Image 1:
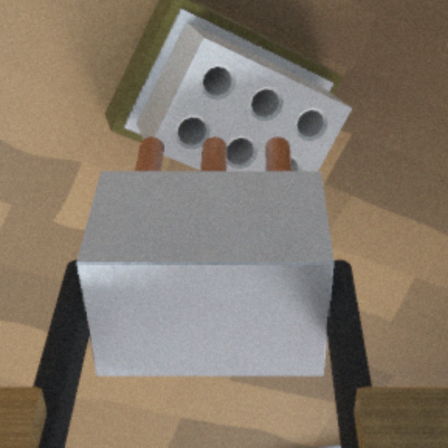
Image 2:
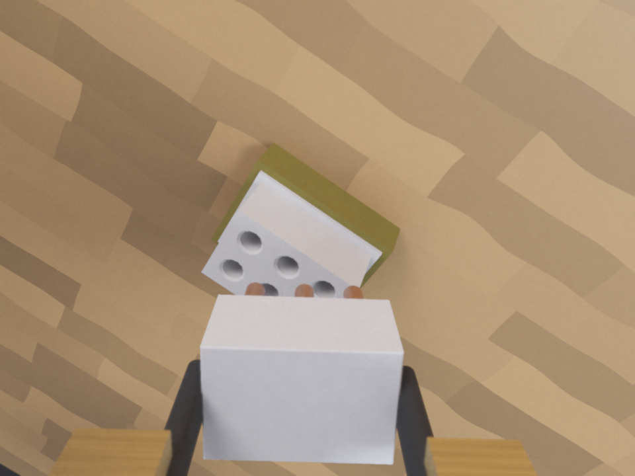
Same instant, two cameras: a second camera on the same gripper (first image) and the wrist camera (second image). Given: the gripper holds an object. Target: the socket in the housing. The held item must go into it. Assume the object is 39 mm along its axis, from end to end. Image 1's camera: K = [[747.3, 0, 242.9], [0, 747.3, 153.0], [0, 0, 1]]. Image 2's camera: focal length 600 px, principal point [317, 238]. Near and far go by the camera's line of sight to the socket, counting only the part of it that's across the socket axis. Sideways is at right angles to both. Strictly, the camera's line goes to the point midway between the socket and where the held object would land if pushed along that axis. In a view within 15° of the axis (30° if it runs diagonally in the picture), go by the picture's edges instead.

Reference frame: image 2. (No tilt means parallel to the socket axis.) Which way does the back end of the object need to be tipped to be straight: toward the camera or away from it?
The back end needs to be tipped away from the camera.
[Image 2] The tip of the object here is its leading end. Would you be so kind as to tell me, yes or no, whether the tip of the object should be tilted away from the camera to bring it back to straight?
No
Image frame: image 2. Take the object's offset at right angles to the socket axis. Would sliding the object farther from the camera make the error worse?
No
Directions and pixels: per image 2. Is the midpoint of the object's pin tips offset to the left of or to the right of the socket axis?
Right
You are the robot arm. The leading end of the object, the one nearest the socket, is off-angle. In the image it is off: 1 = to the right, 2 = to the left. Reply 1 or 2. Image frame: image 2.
2
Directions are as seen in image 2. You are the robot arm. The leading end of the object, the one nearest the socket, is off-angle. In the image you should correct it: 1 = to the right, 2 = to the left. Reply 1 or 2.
1
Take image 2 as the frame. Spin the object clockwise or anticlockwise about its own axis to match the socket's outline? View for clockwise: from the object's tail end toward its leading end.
Clockwise
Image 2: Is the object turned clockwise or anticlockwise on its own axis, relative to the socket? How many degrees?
Anticlockwise, 30°
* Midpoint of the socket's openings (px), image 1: [253, 128]
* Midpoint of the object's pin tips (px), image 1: [215, 172]
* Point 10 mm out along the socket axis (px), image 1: [267, 144]
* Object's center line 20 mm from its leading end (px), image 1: [212, 240]
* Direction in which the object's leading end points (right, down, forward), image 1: [0.00, -0.57, 0.82]
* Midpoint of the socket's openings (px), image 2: [276, 281]
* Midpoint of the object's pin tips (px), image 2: [303, 314]
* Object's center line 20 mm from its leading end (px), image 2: [302, 355]
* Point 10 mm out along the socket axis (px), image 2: [264, 302]
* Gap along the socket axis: 14.7 mm
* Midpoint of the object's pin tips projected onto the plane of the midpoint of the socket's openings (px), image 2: [319, 280]
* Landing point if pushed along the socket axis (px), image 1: [198, 146]
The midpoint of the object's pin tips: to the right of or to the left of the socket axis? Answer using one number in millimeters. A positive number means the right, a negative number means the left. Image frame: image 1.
-12.2
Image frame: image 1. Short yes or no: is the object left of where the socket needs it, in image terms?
Yes
